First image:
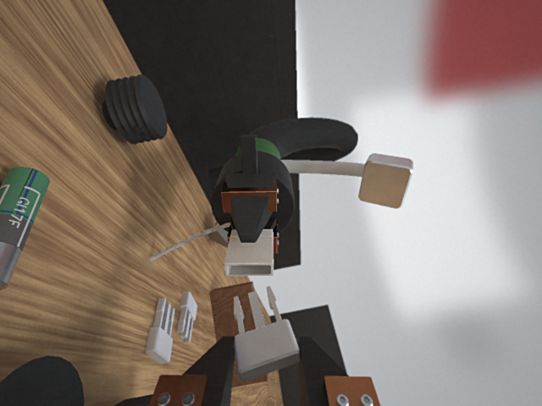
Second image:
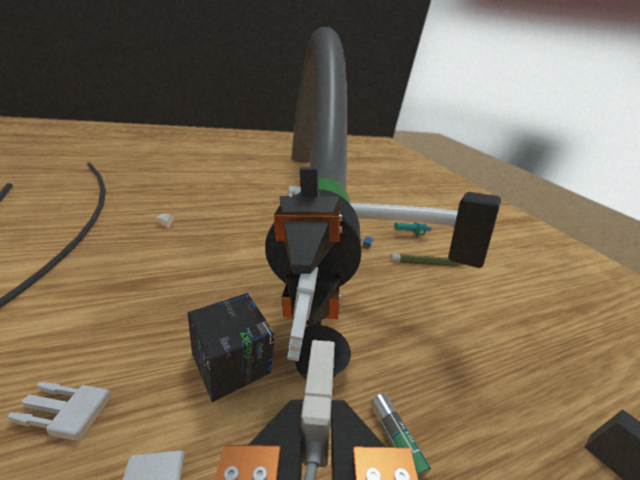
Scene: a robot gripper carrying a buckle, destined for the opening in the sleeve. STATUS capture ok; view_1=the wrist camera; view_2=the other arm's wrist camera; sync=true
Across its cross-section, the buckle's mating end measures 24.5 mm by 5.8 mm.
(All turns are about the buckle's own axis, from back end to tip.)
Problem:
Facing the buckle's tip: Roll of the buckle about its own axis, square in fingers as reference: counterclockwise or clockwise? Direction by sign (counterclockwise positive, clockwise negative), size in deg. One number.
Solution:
-11
